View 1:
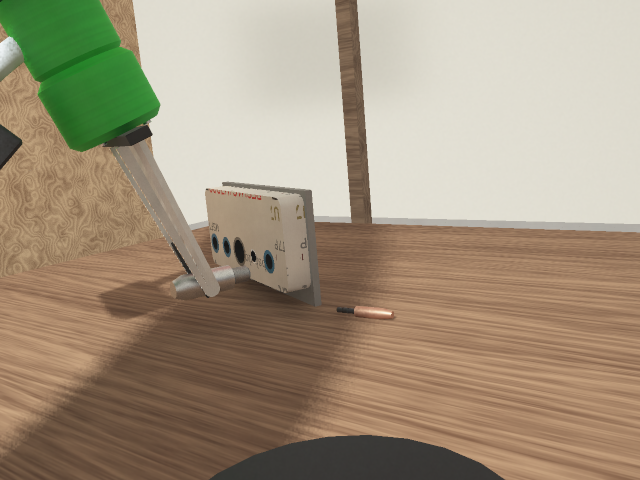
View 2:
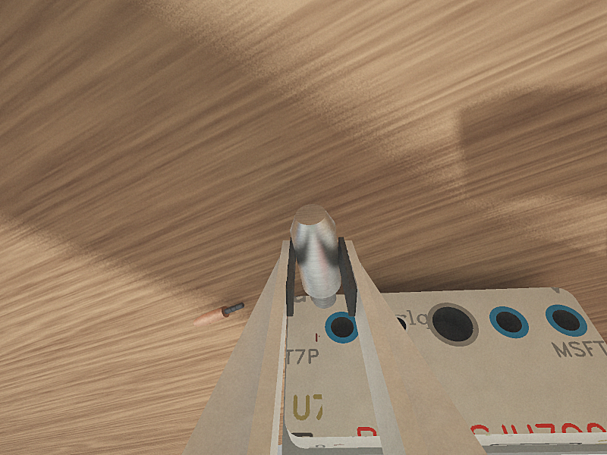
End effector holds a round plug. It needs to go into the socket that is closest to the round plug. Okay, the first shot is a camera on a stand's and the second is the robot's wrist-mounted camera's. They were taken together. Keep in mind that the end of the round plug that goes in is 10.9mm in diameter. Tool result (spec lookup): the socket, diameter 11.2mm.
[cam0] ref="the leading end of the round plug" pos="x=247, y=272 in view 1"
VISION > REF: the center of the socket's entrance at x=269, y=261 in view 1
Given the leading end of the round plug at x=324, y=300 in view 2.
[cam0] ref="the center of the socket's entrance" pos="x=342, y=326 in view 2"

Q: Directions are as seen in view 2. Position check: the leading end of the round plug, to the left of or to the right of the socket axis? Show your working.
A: Tip at x=324, y=300, socket at x=342, y=326
Gap along the axis ≈ 20.2 mm
Pushed straight in, it lands at x=325, y=322
Its miss has a component of 16.8 px to the left
Scale that way ≈ 2.03 px/mm
Offset = 16.8 / 2.03 = 8.3 mm
Final answer: Left

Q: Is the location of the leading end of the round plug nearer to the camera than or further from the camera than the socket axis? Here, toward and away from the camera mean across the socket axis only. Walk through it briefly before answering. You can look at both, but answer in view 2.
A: View 2: tip at x=324, y=300, socket at x=342, y=326
View 1: tip at x=247, y=272, socket at x=269, y=261
Let g be the gap along the axis, d the offset away from view 2's camera, and s the offset to the right in view 2
s ≈ -8.3 mm
In view 2 it looks 11.2 mm out along the axis: 0.48 g + 0.88 d + 0.04 s = 11.2
In view 1 it looks 15.5 mm out along the axis: 0.91 g + 0.12 d + 0.39 s = 15.5
Solving: g = 20.3 mm, d = 2.0 mm
Final answer: Further

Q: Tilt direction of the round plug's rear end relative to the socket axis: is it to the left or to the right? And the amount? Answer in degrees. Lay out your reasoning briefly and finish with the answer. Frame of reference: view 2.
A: Tip at x=324, y=300
50 mm back along its center line: x=311, y=221
If it were straight, that would be at x=322, y=221
The difference has a component of 10.5 px to the left
At about 2.83 px/mm, that's 10.5 / 2.83 = 3.7 mm
Its rear end leans asin(3.7 / 50) = 4° that way, so its tip points to the right
Final answer: Left, 4 degrees
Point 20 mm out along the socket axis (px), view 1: x=243, y=267
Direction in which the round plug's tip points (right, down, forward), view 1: [0.82, -0.18, 0.55]
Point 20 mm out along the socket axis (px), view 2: x=343, y=304
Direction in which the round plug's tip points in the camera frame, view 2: [0.14, 0.71, 0.69]
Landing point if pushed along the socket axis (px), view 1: x=274, y=267

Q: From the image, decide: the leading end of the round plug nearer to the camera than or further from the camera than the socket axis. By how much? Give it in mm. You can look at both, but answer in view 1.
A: Nearer, 7.3 mm
